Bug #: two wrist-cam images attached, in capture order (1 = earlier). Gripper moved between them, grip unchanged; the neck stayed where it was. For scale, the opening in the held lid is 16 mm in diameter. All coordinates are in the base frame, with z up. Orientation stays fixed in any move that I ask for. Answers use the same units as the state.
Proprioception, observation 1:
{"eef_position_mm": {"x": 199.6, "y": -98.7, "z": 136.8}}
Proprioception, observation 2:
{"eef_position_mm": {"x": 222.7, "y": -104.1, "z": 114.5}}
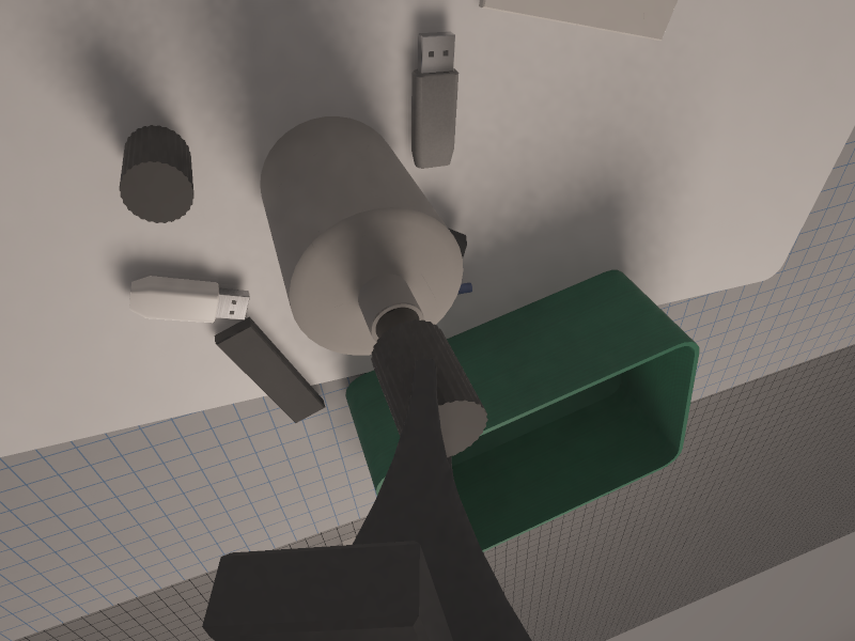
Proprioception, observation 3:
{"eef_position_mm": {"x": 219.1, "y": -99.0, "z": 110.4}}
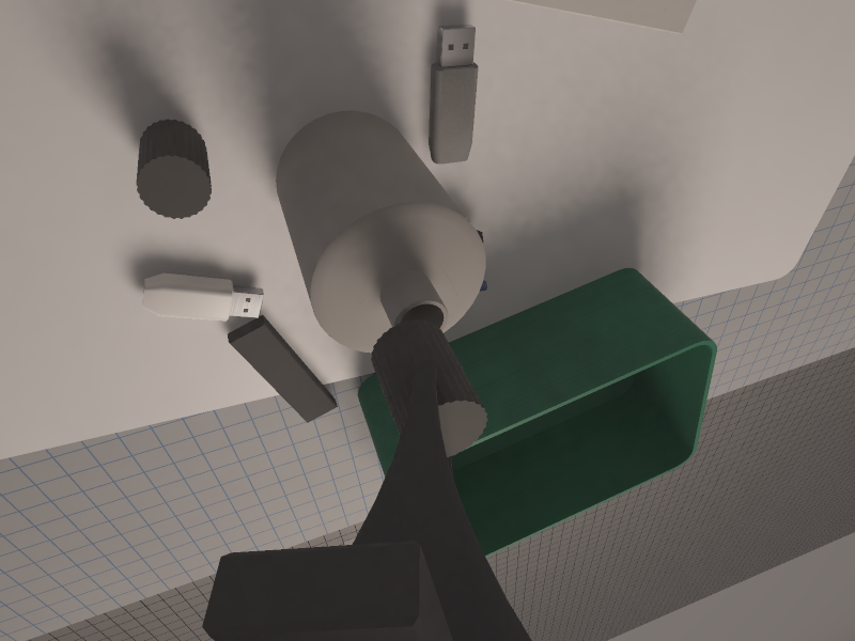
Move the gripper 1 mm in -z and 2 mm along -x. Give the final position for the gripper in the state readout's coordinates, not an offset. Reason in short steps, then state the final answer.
Now at {"x": 219.1, "y": -99.0, "z": 110.4}
Move by {"x": -2.0, "y": 0.0, "z": -1.0}
x: 219.1 - 2.0 = 217.1
y: -99.0 + 0.0 = -99.0
z: 110.4 - 1.0 = 109.4
Final answer: {"x": 217.1, "y": -99.0, "z": 109.4}
